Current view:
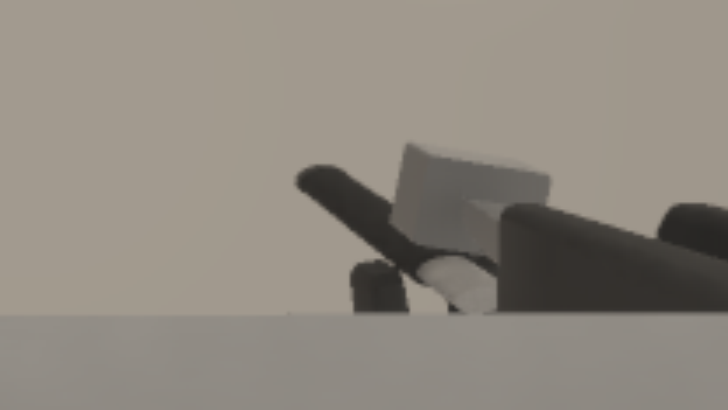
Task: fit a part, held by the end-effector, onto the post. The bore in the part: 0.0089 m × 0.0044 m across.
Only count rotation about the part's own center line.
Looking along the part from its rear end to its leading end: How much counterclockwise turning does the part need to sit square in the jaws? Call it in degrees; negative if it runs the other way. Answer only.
10
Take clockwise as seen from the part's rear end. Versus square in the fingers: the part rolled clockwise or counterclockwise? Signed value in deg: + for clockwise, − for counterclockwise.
10
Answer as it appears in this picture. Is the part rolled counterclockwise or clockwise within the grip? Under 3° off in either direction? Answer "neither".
clockwise
